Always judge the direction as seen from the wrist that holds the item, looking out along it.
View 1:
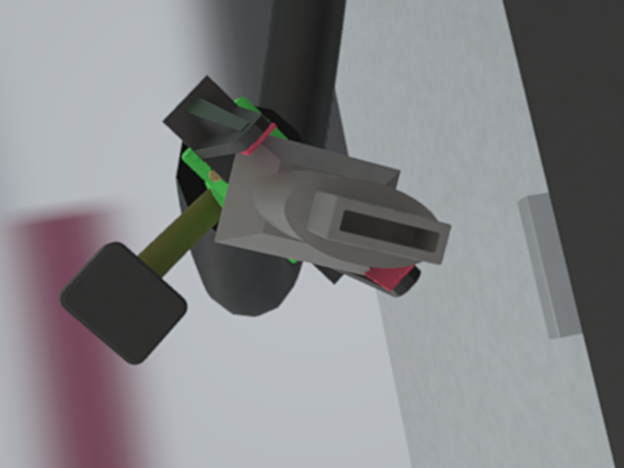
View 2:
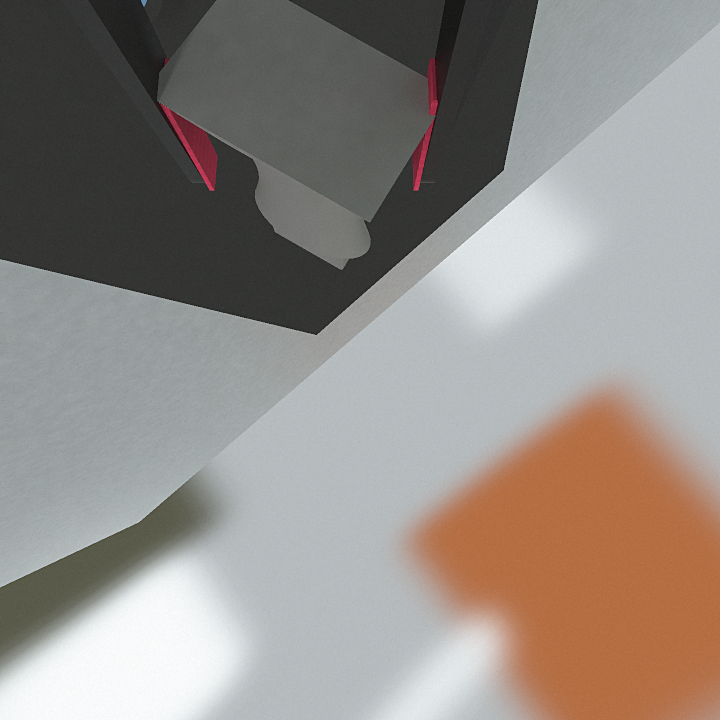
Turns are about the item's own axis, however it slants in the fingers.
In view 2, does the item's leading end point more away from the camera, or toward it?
away
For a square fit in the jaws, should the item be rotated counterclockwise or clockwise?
counterclockwise
